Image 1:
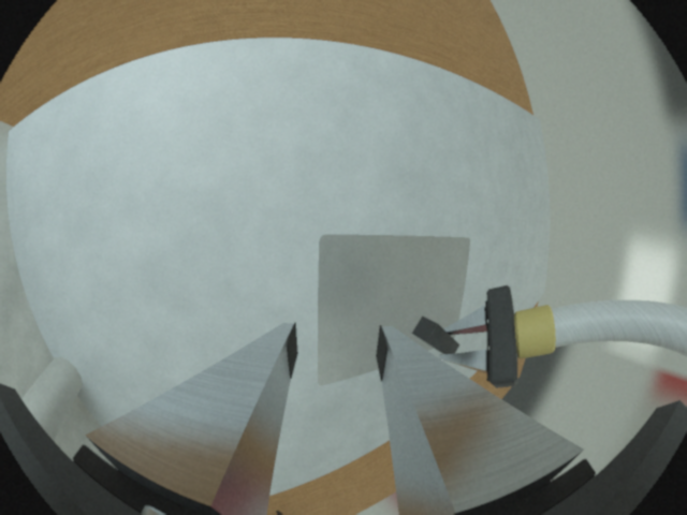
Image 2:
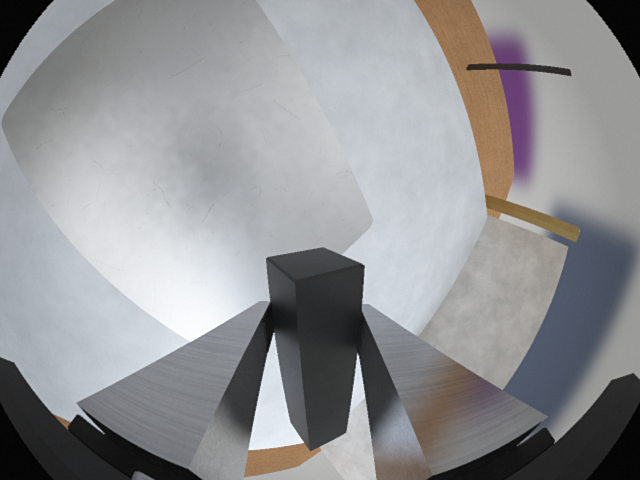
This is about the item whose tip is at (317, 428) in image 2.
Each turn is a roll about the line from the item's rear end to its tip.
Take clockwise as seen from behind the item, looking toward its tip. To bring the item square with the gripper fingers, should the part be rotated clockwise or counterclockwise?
clockwise
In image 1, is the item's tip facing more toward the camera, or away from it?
toward
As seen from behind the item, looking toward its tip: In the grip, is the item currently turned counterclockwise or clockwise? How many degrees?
counterclockwise, 31°
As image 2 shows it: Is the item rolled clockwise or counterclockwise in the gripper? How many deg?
counterclockwise, 31°
